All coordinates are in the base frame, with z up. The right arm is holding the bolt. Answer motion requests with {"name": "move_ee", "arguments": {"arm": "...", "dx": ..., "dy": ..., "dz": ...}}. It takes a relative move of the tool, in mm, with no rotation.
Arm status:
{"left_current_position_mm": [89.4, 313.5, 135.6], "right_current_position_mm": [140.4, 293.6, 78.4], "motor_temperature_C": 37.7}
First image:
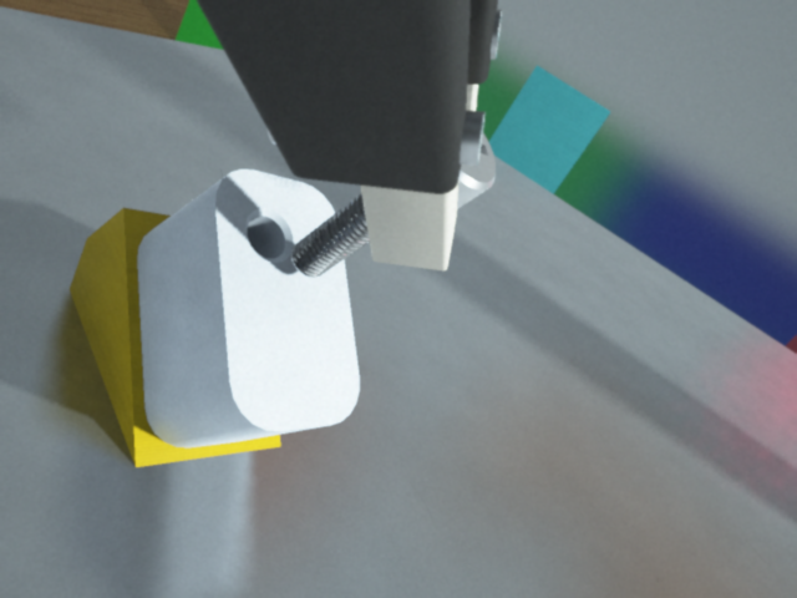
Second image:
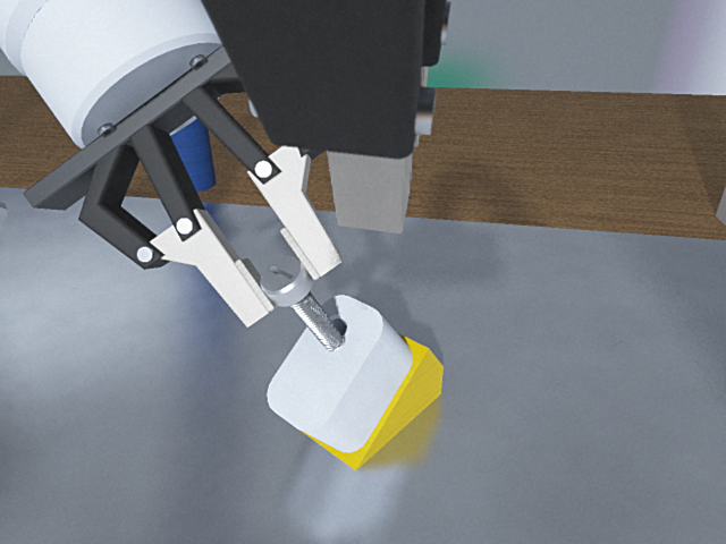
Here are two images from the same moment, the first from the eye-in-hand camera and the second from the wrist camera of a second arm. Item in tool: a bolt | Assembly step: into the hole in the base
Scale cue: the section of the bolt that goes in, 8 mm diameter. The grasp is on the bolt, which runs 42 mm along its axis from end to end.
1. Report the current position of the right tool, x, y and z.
[140.4, 293.6, 78.4]
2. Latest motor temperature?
37.7 C
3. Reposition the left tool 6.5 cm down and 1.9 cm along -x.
{"name": "move_ee", "arguments": {"arm": "left", "dx": -19.0, "dy": 0.0, "dz": -65.0}}
